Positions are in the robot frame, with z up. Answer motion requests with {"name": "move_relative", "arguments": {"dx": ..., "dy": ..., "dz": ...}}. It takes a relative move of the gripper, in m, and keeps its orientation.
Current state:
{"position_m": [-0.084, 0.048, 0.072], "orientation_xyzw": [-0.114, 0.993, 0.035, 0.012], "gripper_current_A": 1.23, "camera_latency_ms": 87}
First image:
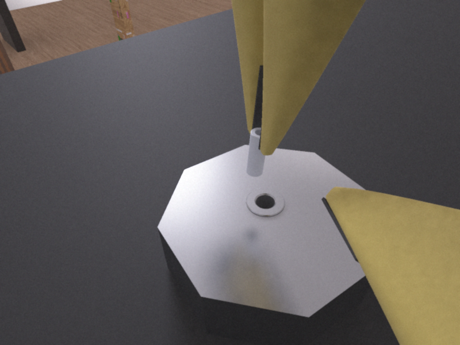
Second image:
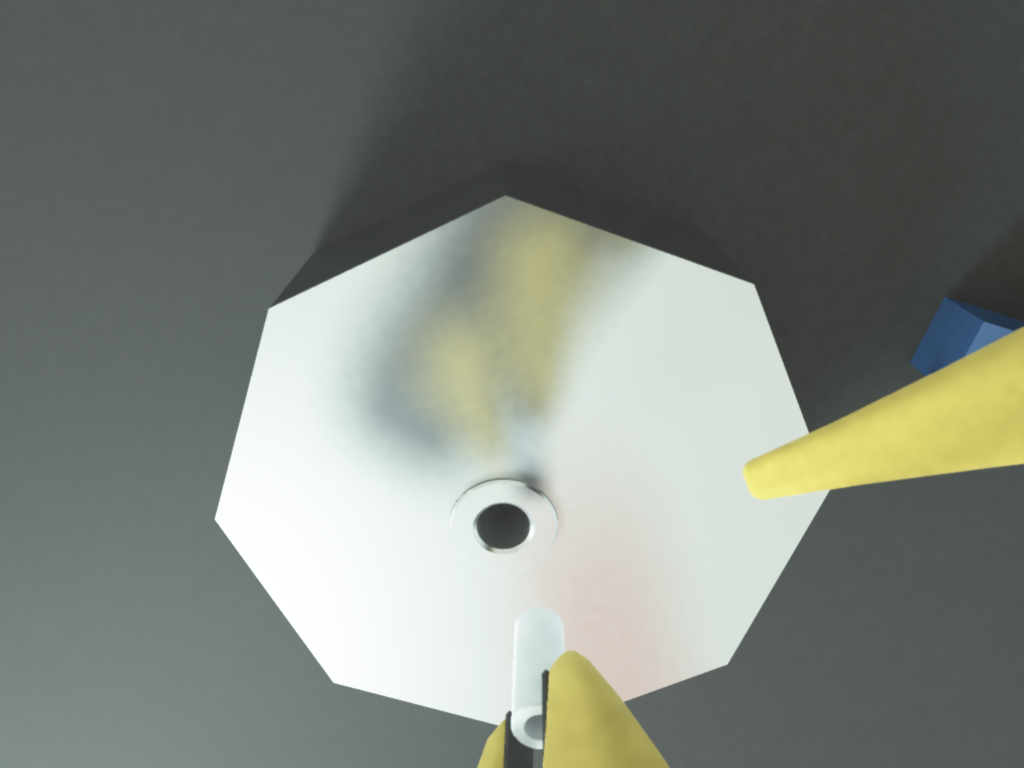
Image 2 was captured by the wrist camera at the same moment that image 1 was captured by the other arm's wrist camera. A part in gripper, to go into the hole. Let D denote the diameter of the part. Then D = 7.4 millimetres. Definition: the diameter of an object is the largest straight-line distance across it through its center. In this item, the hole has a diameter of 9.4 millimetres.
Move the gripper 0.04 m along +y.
{"name": "move_relative", "arguments": {"dx": 0.000, "dy": 0.040, "dz": 0.000}}
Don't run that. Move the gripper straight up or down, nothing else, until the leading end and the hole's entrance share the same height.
{"name": "move_relative", "arguments": {"dx": 0.000, "dy": 0.000, "dz": -0.021}}
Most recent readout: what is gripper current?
1.23 A
